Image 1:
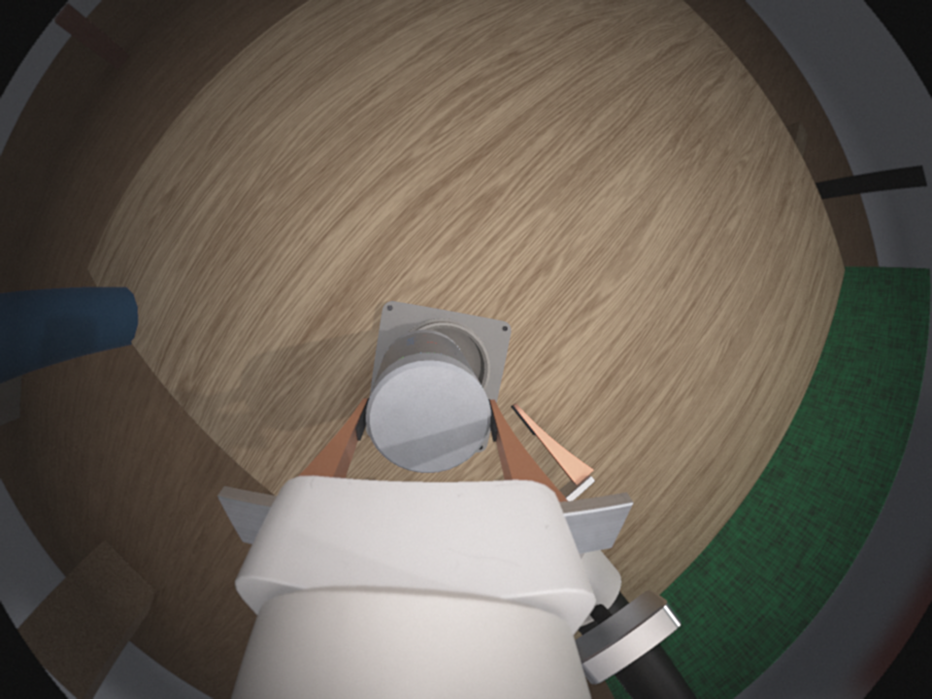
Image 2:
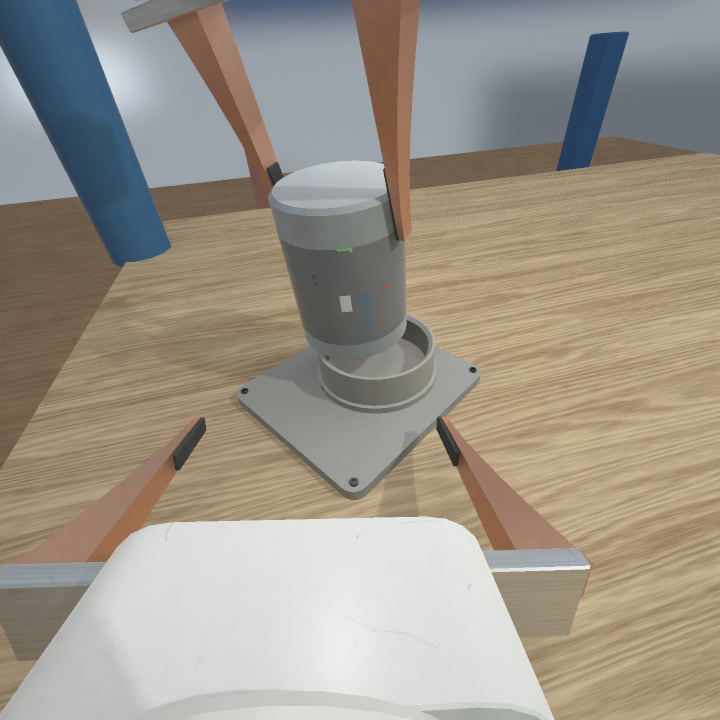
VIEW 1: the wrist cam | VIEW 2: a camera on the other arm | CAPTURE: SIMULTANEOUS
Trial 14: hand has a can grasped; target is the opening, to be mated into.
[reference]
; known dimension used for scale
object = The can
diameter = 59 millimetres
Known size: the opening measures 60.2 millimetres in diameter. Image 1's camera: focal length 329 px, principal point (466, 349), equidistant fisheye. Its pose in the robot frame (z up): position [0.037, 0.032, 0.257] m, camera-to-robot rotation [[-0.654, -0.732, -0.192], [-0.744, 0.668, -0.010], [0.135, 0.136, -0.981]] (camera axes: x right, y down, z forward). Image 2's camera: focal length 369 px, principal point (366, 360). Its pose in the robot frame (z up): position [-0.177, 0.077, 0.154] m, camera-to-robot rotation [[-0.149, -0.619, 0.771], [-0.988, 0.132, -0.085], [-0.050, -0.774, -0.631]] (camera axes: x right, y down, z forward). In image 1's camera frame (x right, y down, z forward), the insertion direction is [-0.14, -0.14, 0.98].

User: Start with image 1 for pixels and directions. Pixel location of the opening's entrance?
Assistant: (443, 370)
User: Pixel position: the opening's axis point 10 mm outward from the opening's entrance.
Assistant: (444, 373)
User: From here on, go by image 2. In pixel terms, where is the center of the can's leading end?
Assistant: (355, 326)
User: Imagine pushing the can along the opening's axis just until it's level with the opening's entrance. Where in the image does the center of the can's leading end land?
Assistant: (356, 332)
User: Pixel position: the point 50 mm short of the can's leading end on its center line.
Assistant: (344, 246)
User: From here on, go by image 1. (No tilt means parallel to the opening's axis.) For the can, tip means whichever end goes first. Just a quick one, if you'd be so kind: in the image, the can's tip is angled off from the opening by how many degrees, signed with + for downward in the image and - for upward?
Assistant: -6°
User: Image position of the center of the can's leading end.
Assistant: (423, 371)
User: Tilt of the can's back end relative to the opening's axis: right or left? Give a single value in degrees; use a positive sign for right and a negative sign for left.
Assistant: +1
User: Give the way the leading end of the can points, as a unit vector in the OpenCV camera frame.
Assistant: [-0.15, -0.24, 0.96]
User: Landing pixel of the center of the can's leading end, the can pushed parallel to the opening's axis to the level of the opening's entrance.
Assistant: (423, 370)
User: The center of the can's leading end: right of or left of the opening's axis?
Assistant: left
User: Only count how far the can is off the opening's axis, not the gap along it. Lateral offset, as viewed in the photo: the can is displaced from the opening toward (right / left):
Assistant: Left
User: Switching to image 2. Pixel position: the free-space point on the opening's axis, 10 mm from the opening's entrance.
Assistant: (375, 325)
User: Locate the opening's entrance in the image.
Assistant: (375, 339)
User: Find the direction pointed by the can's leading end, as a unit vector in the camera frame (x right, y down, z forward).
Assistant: [0.09, 0.71, 0.70]
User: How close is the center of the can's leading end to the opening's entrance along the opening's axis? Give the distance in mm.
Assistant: 4 mm
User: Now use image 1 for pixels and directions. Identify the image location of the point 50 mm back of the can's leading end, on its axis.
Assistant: (426, 398)
